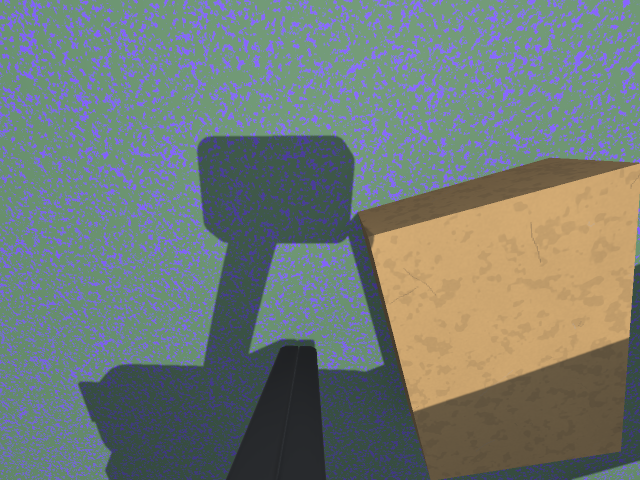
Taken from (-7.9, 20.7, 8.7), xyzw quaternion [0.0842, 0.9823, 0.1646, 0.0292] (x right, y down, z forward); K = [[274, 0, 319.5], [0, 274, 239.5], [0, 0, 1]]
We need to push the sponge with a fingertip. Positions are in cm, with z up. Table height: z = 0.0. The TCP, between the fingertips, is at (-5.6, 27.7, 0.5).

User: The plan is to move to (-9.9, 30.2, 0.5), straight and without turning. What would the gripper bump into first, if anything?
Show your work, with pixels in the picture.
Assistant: Path of the gripper's tip: (298, 351) to (418, 389)
Height above the table: 0.5 cm to 0.5 cm
After 3.2 cm, a finger hits the sponge at (416, 420).
Answer: The sponge
